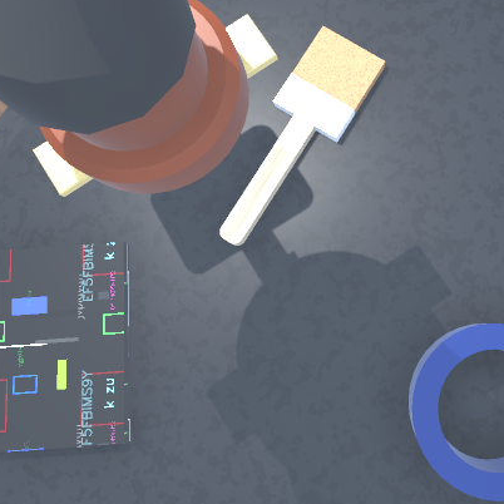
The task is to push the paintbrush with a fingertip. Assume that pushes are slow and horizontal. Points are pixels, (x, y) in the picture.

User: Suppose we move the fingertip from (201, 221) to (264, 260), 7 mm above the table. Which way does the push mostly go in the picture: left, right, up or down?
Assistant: right

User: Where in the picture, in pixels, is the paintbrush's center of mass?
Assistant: (307, 118)

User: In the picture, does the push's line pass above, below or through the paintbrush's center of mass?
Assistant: Below it

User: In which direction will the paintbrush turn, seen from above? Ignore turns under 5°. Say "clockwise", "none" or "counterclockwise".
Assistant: counterclockwise
